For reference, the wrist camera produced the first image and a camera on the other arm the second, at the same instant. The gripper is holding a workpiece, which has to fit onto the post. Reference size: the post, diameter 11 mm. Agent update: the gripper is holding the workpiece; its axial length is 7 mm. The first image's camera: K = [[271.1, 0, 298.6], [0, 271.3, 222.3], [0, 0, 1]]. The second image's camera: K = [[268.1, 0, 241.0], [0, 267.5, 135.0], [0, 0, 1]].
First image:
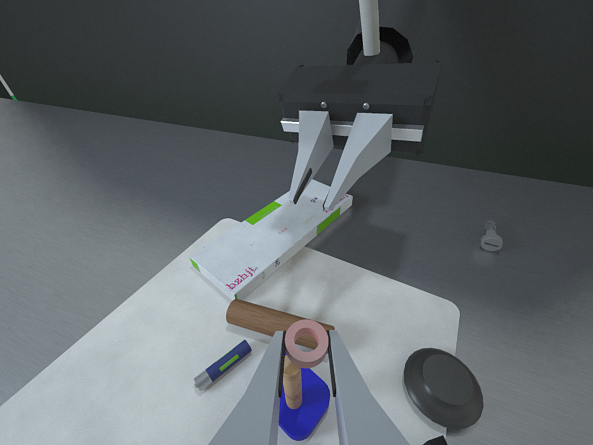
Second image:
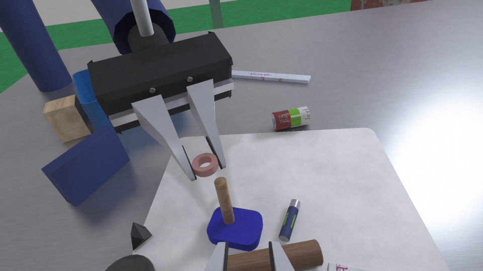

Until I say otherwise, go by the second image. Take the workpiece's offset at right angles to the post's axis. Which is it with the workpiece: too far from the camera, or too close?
Too close to the camera, 1.4 mm.
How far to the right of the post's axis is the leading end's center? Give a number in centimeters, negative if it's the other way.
-0.84
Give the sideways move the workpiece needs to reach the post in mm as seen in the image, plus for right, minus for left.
+8.4 mm
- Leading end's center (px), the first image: (306, 346)
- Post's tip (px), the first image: (290, 364)
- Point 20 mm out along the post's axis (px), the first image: (288, 347)
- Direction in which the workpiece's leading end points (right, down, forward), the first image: [-0.02, 0.76, 0.64]
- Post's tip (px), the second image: (220, 181)
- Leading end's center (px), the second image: (206, 167)
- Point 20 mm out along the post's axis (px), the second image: (216, 164)
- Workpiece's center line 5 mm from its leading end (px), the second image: (204, 163)
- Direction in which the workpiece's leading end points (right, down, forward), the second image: [0.15, 0.77, 0.62]
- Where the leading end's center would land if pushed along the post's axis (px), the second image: (211, 185)
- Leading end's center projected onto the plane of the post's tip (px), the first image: (306, 364)
